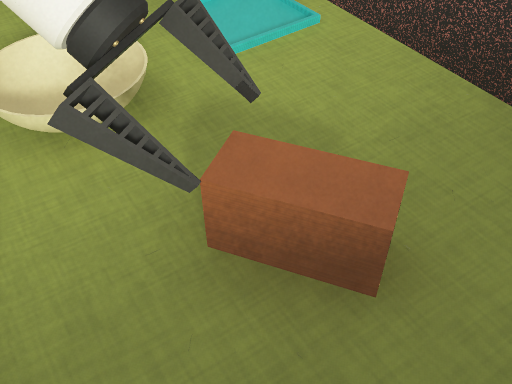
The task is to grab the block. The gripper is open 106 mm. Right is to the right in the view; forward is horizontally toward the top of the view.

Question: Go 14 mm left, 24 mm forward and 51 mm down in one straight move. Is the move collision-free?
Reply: Yes.
